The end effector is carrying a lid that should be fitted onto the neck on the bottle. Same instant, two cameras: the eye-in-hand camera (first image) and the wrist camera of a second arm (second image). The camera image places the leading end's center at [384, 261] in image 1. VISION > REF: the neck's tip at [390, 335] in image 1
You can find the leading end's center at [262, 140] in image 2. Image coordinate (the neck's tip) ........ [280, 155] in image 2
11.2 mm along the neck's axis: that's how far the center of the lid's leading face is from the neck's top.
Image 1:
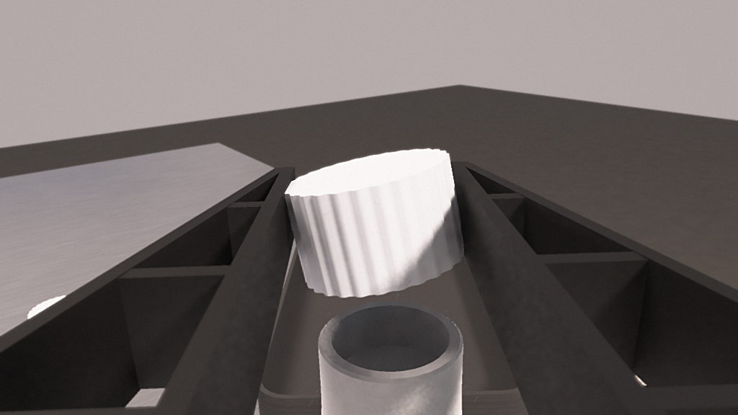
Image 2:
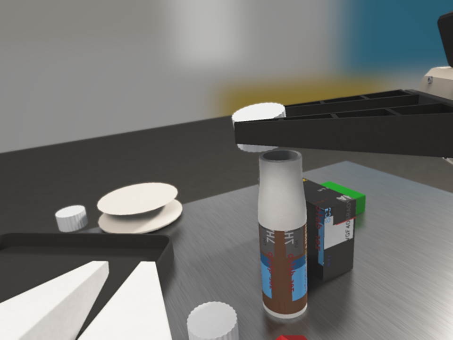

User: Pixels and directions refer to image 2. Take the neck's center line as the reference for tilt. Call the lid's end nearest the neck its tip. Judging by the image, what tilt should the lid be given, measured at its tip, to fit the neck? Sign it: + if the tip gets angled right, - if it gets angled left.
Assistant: -6°
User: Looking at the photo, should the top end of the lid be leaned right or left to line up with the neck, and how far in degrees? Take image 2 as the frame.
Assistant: Right, 6°
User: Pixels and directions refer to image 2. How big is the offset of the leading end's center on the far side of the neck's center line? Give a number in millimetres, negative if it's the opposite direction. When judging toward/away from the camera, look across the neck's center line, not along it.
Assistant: 0
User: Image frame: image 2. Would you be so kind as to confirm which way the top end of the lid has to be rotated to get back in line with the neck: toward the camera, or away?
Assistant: Away
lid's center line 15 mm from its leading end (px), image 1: [370, 195]
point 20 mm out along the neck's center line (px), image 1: [388, 245]
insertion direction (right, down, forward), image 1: [0.03, 0.94, 0.34]
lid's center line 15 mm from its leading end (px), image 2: [259, 119]
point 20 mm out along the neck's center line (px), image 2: [279, 126]
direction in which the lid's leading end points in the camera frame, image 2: [0.20, 0.86, 0.47]
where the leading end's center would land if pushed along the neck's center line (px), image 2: [263, 155]
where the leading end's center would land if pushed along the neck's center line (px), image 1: [385, 306]
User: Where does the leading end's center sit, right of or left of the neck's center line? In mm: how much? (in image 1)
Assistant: 1 mm left
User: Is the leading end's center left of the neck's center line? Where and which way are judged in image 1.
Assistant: yes
